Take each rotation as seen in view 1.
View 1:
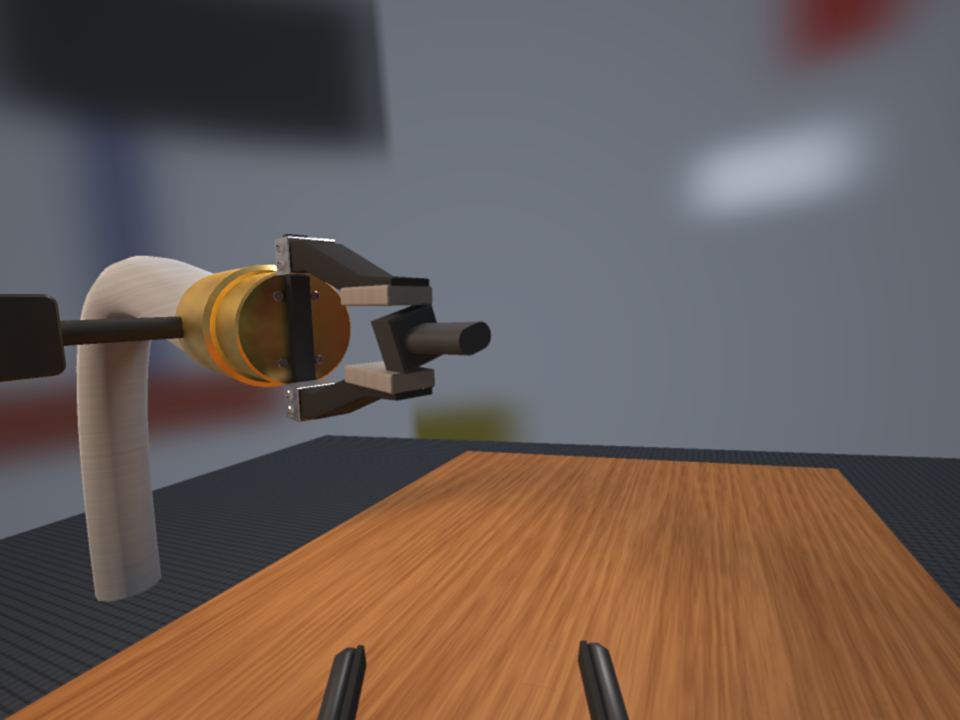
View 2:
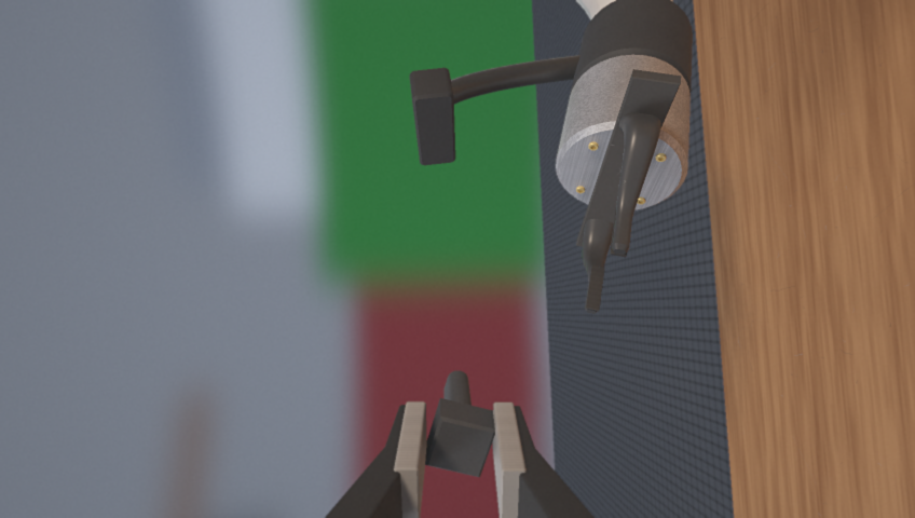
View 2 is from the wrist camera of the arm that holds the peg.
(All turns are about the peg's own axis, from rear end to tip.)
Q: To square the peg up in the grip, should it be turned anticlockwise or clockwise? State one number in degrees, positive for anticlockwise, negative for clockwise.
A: -16
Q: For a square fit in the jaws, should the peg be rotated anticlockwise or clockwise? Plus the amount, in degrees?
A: clockwise, 16°
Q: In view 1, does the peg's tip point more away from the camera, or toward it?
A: toward
